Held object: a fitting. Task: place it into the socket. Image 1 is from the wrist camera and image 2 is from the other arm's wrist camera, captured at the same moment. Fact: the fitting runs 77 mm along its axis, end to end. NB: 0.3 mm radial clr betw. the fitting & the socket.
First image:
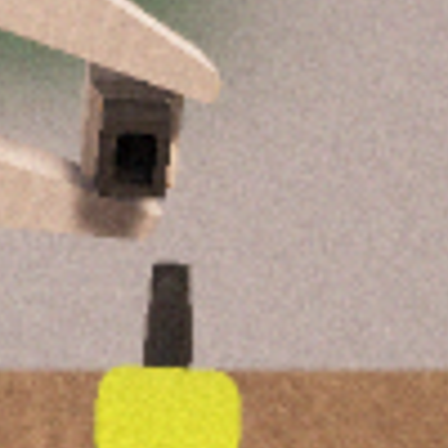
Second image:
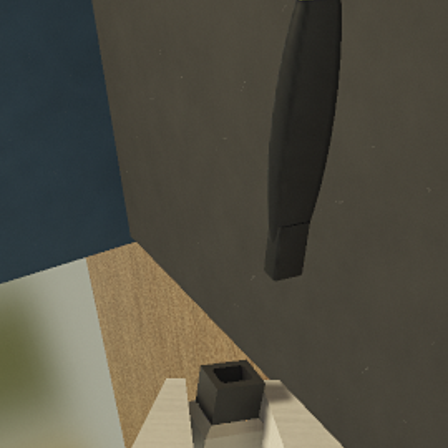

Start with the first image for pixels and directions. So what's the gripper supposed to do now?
Tilt the fitting's back end 3 degrees right and 7 degrees away from the camera, pivoting on its tip. Shift the fitting 2 mm left and 8 mm towards the camera. Then guide it straight in.
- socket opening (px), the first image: [135, 159]
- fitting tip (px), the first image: [170, 287]
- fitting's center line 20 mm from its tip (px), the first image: [167, 347]
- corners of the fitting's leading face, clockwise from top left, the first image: [152, 261], [191, 263], [187, 314], [149, 312]
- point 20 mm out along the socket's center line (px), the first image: [143, 227]
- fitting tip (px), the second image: [282, 272]
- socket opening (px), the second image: [232, 374]
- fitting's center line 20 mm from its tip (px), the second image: [299, 144]
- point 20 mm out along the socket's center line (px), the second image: [252, 257]
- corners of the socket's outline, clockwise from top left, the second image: [211, 368], [242, 364], [254, 379], [221, 383]
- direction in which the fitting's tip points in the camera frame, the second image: [0.04, 0.76, 0.65]
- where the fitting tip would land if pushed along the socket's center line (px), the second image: [266, 357]
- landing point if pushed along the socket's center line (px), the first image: [162, 232]
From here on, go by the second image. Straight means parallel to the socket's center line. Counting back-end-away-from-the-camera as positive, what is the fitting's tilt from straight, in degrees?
-7 degrees
